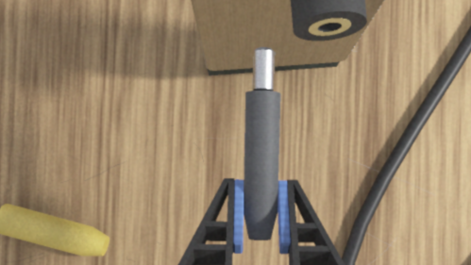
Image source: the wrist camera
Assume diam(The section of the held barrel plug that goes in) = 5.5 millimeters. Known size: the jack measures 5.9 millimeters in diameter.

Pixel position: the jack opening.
(329, 27)
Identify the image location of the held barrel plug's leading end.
(264, 49)
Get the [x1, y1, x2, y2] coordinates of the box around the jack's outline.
[317, 22, 341, 32]
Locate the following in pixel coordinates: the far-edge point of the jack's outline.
(329, 31)
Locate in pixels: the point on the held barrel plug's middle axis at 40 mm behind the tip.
(260, 206)
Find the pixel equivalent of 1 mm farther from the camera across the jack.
1.6
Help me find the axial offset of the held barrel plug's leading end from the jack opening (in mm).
2 mm
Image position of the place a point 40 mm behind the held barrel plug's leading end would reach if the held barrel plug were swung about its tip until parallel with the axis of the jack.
(278, 206)
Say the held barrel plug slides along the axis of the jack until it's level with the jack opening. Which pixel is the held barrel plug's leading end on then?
(263, 41)
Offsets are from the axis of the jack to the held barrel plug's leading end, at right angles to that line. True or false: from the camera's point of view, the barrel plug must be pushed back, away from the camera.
False
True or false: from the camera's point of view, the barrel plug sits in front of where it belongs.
False
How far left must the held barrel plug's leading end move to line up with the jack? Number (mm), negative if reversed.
-17
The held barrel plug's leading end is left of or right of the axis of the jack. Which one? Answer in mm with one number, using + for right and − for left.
-17
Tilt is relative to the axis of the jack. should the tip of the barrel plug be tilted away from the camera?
yes
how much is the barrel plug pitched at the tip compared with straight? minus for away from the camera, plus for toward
+5°
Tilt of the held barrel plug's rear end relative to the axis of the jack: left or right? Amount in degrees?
Left, 7°
